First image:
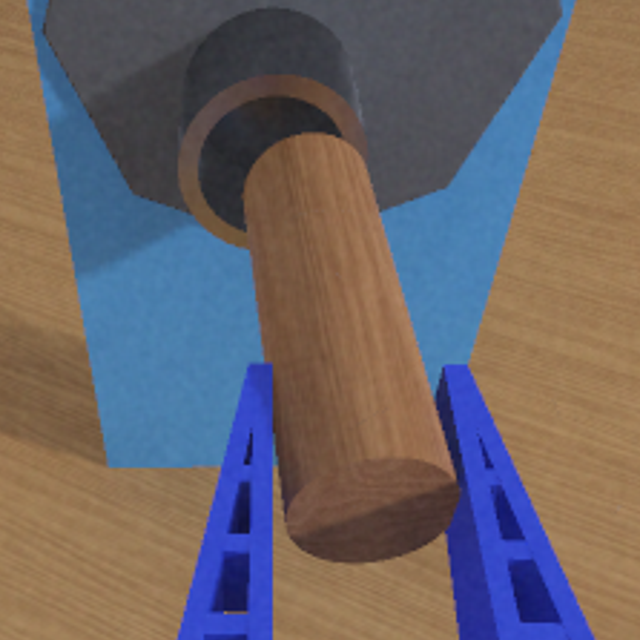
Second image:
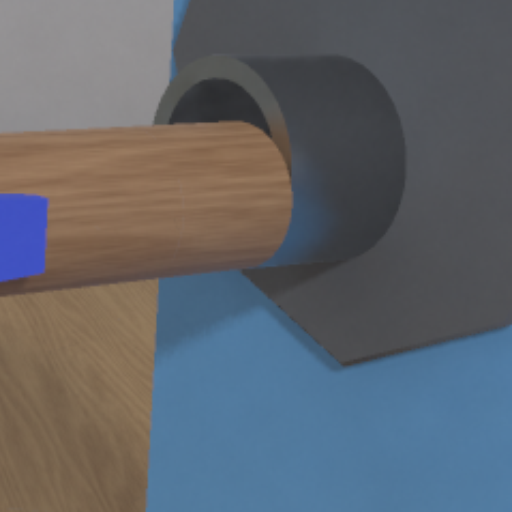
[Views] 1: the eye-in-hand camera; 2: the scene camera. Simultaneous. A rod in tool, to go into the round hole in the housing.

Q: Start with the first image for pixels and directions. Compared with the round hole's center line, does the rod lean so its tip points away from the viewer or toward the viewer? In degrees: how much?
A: 1° toward

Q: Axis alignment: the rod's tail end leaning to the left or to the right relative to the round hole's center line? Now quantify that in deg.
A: 3° right

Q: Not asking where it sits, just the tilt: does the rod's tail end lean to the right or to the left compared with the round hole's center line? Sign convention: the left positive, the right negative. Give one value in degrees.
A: -3

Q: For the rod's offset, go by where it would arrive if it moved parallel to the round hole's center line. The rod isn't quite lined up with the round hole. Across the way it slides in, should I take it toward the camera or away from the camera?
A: toward
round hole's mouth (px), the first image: (272, 170)
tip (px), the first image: (305, 193)
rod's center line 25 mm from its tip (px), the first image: (319, 260)
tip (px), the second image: (238, 194)
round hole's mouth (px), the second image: (217, 162)
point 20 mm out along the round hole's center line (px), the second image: (139, 166)
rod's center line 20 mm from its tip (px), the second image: (163, 201)
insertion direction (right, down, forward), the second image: [0.82, 0.00, 0.58]
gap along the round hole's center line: 1 mm
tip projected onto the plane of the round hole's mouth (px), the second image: (241, 194)
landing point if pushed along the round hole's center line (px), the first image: (305, 190)

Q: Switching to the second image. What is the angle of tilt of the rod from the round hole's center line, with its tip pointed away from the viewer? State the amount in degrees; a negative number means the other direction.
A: 3

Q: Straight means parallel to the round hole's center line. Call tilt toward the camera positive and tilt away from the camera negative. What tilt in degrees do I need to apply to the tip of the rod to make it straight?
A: +3°
